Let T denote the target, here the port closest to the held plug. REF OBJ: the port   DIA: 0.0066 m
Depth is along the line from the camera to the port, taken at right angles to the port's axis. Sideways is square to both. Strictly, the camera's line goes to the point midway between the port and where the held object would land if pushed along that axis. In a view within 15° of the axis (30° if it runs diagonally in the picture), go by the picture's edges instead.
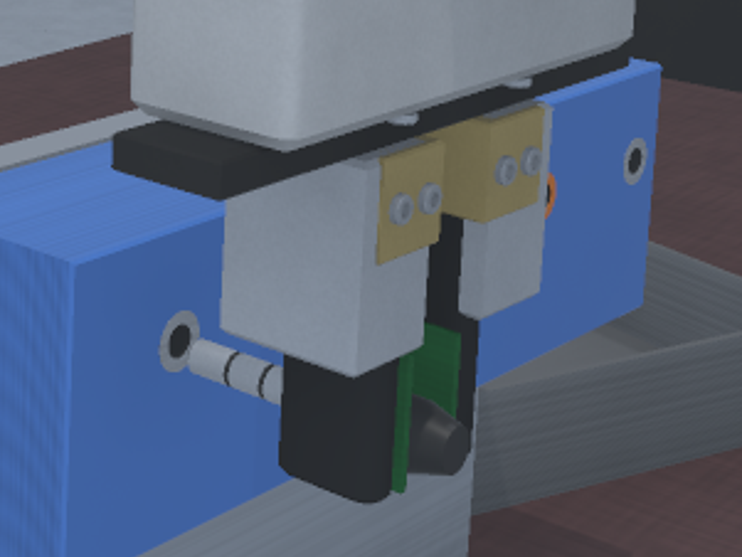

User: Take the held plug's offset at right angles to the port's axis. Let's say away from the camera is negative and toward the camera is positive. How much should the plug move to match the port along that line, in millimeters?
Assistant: -3.6 mm
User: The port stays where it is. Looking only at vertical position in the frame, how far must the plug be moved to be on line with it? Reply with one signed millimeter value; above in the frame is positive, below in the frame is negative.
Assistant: +1.3 mm
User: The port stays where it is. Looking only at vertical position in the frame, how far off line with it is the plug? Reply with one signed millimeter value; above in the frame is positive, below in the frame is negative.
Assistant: -1.3 mm
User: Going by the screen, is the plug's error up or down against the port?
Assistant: The error is down on the screen.
